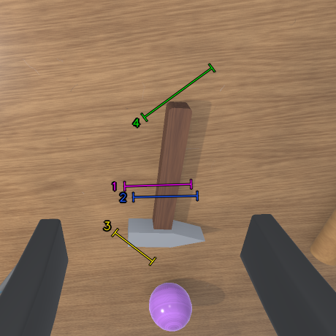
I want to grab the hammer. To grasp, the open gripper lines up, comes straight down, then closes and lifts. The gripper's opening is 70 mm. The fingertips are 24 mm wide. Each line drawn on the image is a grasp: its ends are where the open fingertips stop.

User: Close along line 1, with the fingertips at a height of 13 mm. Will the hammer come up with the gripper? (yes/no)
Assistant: yes
